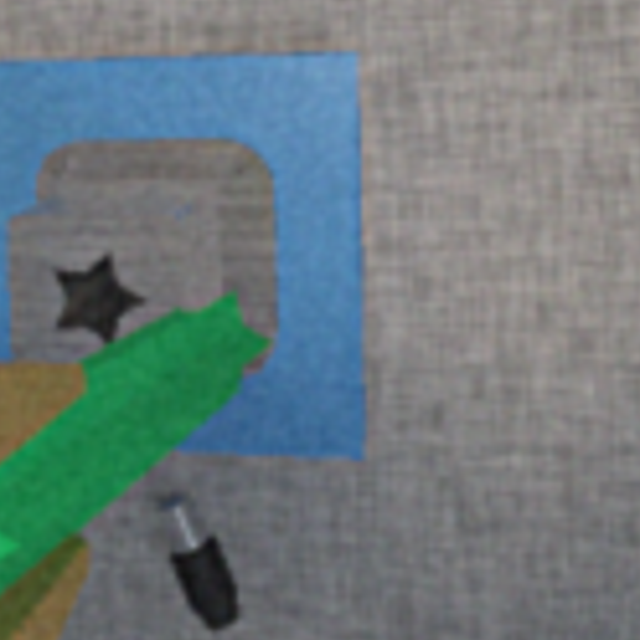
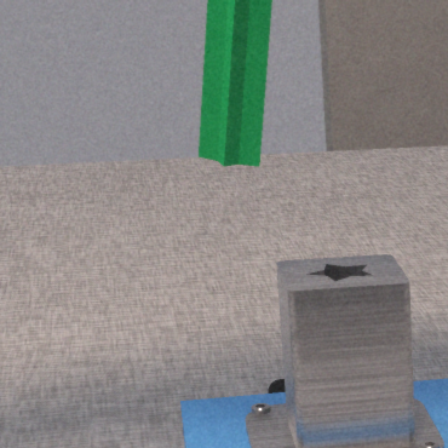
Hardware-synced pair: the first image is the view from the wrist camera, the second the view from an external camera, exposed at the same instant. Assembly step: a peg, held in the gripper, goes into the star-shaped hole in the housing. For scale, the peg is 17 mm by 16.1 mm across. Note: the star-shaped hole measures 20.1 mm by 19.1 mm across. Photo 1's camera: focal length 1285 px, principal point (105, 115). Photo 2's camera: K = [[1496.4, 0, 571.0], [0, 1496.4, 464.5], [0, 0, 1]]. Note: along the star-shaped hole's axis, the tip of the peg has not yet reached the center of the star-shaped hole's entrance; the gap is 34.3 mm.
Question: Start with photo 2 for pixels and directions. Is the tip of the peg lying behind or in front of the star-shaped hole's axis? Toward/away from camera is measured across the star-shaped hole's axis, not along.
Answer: in front
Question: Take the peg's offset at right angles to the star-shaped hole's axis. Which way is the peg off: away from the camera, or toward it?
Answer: toward
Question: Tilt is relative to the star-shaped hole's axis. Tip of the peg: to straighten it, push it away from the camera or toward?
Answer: Toward
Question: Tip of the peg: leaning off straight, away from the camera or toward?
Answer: Away
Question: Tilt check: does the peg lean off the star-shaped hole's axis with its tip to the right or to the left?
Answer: left
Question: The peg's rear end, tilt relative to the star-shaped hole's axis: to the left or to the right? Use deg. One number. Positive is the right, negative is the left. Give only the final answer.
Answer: 8.2
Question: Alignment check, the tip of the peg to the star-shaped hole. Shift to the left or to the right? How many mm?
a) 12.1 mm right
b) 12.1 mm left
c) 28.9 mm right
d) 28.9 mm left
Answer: c
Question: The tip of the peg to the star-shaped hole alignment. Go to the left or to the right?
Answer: right
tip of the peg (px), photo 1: (220, 340)
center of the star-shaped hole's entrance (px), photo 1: (95, 300)
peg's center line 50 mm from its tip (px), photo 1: (112, 414)
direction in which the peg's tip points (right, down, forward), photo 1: [0.36, -0.02, 0.93]
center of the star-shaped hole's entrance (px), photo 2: (341, 271)
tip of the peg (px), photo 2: (231, 159)
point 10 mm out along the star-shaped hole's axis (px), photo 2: (340, 238)
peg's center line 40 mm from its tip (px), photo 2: (241, 12)
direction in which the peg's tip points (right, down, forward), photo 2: [-0.16, 0.90, 0.40]
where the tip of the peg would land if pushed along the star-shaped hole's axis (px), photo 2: (240, 279)
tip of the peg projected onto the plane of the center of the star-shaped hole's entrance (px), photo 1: (245, 294)
